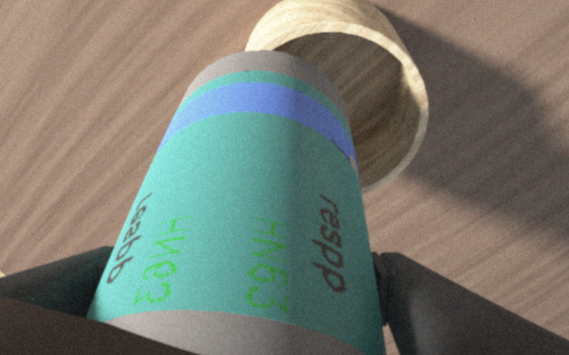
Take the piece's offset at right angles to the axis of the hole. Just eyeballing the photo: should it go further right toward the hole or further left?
It should go further right.
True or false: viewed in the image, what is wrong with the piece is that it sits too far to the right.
False
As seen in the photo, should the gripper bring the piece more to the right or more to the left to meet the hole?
It should bring it more to the right.
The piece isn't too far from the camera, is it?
Yes, it is.
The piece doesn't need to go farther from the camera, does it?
No, it doesn't.
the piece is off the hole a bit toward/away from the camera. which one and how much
away, 2 mm
